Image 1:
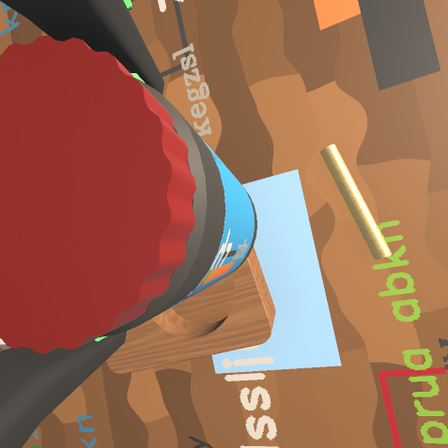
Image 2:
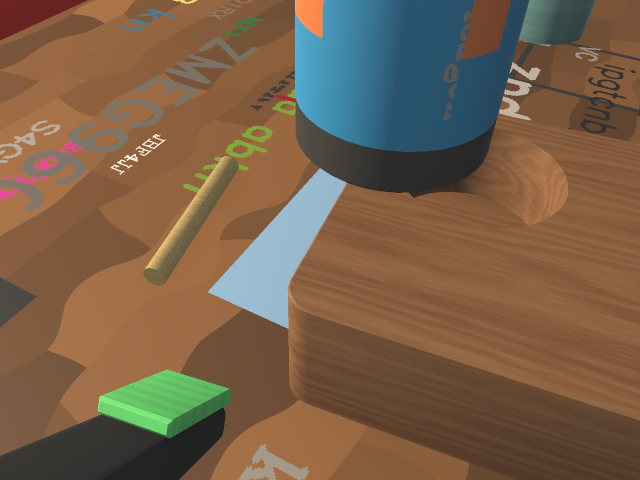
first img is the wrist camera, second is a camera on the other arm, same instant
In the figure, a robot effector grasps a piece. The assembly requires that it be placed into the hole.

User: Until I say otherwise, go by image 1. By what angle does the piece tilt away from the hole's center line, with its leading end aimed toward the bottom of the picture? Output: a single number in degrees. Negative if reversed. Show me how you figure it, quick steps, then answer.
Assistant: Leading end at (199, 226)
50 mm back along its center line: (161, 220)
If it were straight, that would be at (161, 220)
The difference has a component of 0.0 px toward the bottom of the picture
At about 2.8 px/mm, that's 0.0 / 2.8 = 0.0 mm
Its tail end leans asin(0.0 / 50) = 0° that way
Answer: 0
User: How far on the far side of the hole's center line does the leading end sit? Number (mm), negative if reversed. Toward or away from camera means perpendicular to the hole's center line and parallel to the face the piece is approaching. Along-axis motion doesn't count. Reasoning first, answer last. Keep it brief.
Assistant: Image 1: leading end at (199, 226), hole at (185, 288)
Image 2: leading end at (390, 136), hole at (480, 171)
Let g be the gap along the axis, d the offset away from image 1's camera, and s the offset downward in image 1
s ≈ -32.3 mm
In image 1 it looks -19.9 mm out along the axis: 0.35 g + 0.91 d + 0.23 s = -19.9
In image 2 it looks 4.0 mm out along the axis: 0.82 g - 0.08 d + 0.57 s = 4.0
Solving: g = 25.1 mm, d = -23.3 mm
Answer: -23.3
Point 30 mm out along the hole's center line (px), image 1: (166, 297)
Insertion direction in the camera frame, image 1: [0.35, -0.03, 0.94]
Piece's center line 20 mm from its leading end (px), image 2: (398, 75)
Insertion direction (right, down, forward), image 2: [-0.03, 0.72, 0.69]
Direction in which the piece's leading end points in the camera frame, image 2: [-0.03, 0.72, 0.69]
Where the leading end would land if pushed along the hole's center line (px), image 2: (382, 200)
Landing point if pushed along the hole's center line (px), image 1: (211, 228)
